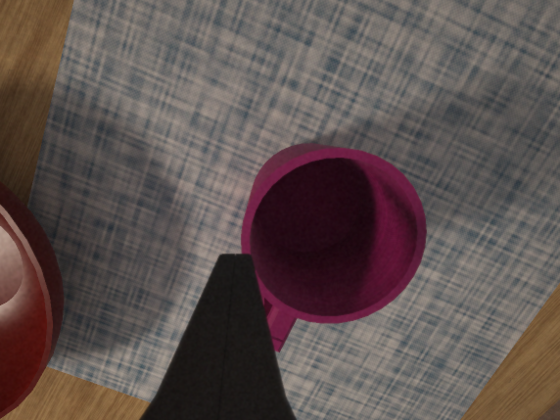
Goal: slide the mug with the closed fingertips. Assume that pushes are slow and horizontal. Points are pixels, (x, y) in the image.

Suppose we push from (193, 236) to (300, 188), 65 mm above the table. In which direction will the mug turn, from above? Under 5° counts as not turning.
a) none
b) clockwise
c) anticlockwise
b
